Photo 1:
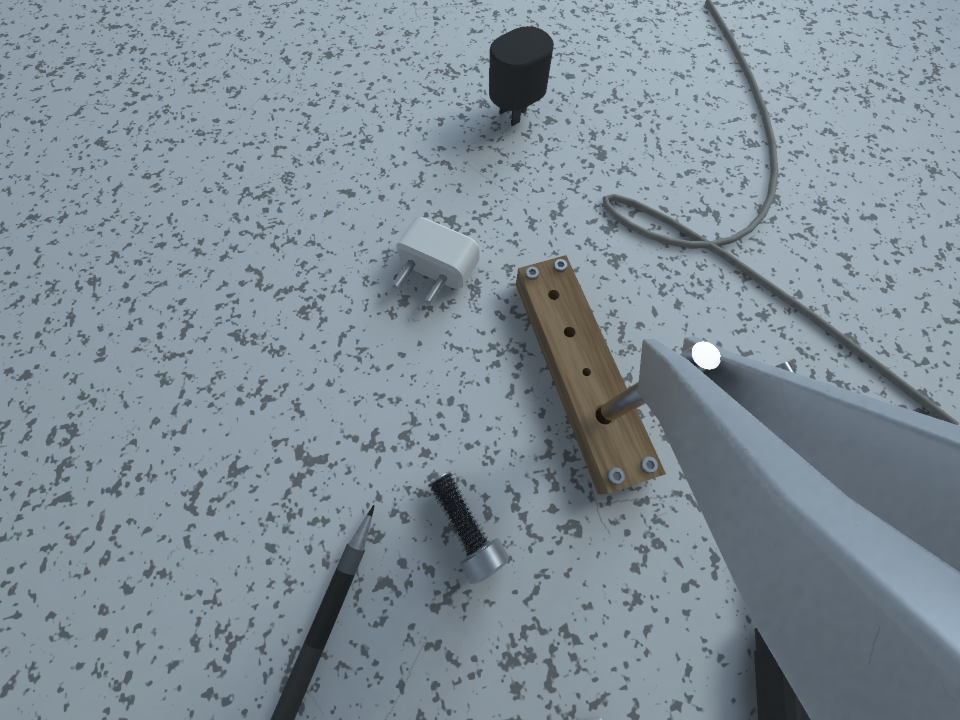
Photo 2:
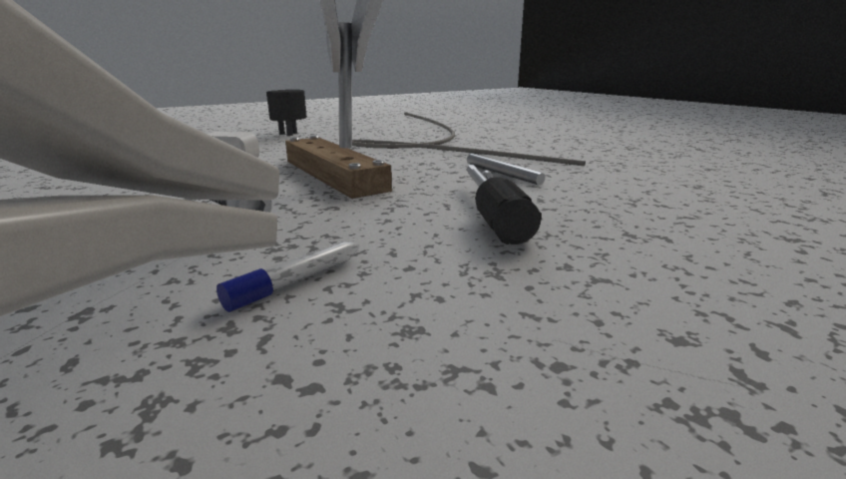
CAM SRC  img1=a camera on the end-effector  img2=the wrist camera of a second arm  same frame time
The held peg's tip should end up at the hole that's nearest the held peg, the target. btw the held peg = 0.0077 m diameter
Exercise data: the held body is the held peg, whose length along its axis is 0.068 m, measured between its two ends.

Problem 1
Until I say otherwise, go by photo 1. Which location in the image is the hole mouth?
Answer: (604, 415)

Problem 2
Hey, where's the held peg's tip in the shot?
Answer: (609, 411)

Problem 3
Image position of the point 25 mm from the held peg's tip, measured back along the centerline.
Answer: (635, 396)

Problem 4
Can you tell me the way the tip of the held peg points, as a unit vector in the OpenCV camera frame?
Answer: [-0.06, 0.34, 0.94]

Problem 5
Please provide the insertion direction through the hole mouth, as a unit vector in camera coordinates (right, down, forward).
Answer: [0.00, 0.34, 0.94]

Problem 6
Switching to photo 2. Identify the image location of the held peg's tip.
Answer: (345, 146)

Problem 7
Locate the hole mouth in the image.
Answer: (346, 158)

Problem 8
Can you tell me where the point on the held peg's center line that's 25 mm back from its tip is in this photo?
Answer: (345, 104)

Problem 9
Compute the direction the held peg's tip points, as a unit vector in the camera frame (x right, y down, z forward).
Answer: [-0.06, 0.93, 0.37]

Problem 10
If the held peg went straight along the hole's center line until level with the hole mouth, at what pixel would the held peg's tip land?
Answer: (346, 158)

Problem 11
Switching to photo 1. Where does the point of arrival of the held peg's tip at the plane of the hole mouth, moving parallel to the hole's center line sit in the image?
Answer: (605, 414)

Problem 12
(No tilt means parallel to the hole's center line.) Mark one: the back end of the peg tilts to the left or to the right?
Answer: right

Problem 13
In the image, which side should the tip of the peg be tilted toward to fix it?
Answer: Right

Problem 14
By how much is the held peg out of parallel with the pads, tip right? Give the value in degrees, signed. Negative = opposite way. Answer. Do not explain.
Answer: -4
